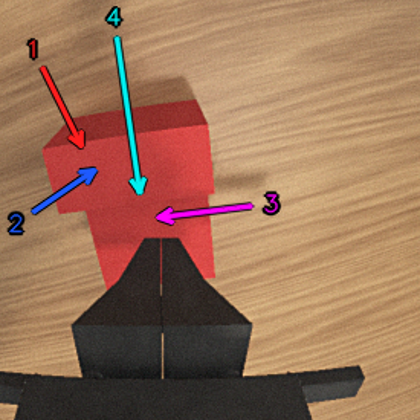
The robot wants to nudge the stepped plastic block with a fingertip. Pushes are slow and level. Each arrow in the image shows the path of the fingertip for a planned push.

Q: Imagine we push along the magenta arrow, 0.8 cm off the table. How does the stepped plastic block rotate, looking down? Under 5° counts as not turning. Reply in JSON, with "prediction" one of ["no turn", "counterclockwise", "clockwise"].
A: {"prediction": "clockwise"}
